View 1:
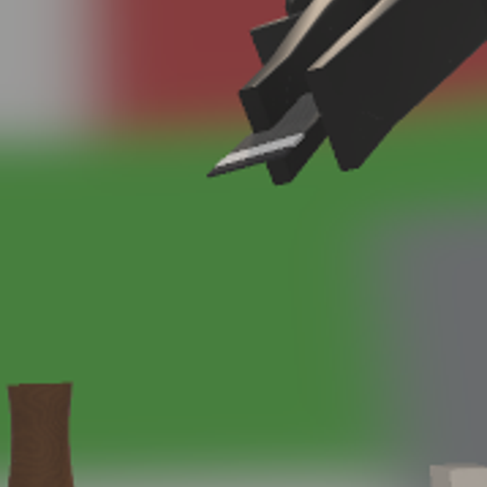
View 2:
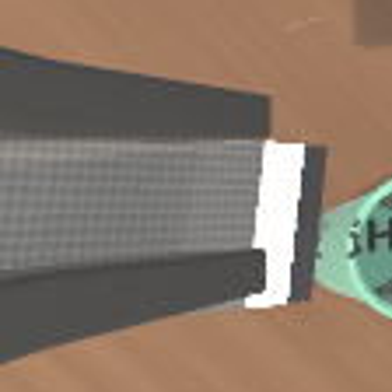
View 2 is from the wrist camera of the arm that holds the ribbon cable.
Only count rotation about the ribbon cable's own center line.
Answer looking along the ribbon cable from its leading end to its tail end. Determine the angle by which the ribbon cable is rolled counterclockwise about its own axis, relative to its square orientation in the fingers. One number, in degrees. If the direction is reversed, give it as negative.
+3.3
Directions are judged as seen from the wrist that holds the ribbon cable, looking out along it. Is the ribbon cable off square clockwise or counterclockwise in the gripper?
clockwise
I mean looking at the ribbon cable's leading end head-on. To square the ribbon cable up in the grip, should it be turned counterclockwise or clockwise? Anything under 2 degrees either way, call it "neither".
clockwise
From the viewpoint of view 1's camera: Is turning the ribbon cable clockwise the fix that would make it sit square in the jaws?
yes
